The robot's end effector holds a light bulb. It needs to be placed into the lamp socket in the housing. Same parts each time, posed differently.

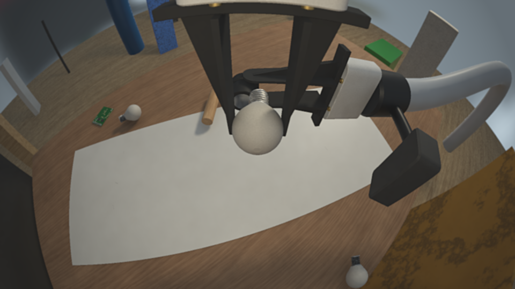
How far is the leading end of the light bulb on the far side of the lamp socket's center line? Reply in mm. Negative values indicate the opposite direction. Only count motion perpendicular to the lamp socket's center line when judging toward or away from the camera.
-9
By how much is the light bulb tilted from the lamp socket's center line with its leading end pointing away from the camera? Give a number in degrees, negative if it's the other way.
0
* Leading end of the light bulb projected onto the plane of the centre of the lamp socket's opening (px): [258, 94]

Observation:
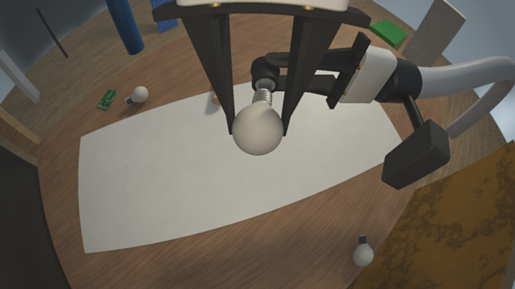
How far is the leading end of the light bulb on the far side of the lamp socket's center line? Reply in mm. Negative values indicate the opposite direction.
-1
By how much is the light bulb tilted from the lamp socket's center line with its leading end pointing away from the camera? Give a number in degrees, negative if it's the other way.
5
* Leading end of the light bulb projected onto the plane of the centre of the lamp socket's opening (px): [263, 84]

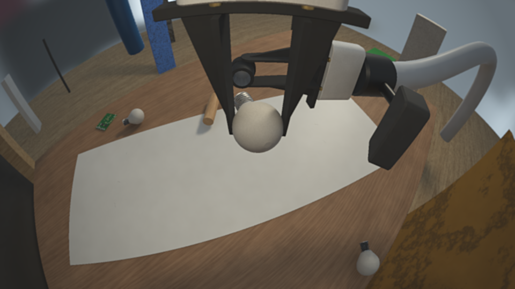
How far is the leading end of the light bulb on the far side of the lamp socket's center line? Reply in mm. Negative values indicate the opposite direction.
0
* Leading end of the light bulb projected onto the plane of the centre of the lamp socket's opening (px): [243, 79]

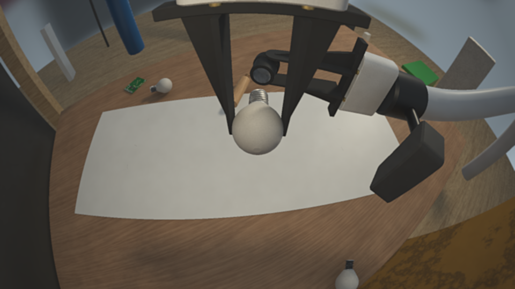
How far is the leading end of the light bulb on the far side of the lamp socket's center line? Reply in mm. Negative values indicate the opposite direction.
-2
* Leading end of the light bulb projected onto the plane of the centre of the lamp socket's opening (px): [266, 75]

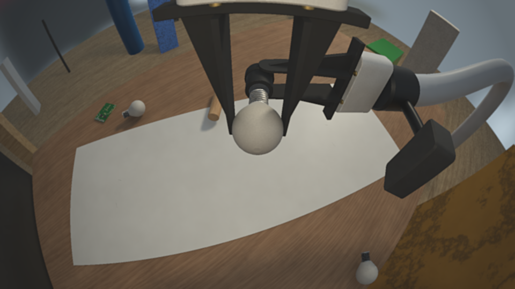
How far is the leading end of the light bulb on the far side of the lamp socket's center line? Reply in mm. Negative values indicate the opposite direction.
0
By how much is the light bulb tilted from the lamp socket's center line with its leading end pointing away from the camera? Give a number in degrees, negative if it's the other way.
0
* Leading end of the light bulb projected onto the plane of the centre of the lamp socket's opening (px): [258, 91]

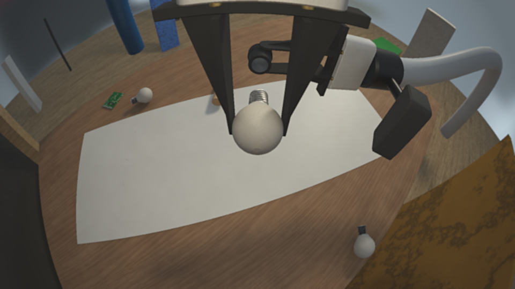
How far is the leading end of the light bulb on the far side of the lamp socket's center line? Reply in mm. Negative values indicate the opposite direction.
0
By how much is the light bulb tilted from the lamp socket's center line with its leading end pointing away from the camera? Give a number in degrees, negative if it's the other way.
0
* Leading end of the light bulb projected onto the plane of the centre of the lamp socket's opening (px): [259, 65]

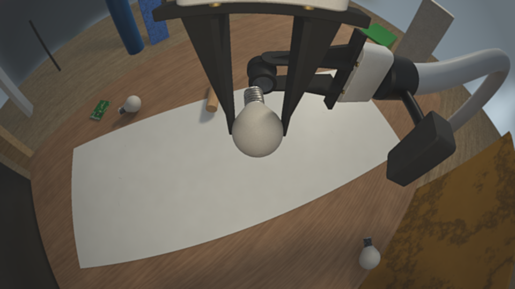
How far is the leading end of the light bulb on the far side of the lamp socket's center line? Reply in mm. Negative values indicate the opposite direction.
0
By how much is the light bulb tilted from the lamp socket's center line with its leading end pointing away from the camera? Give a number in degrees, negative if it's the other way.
-6
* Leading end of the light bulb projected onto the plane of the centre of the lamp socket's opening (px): [253, 85]

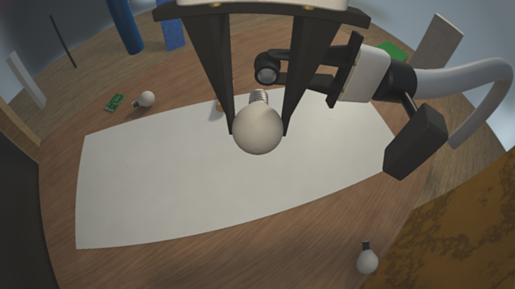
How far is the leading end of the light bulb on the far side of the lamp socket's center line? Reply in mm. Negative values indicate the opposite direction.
0
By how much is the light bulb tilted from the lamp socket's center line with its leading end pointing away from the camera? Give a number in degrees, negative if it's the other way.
0
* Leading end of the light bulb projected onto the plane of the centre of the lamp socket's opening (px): [260, 76]
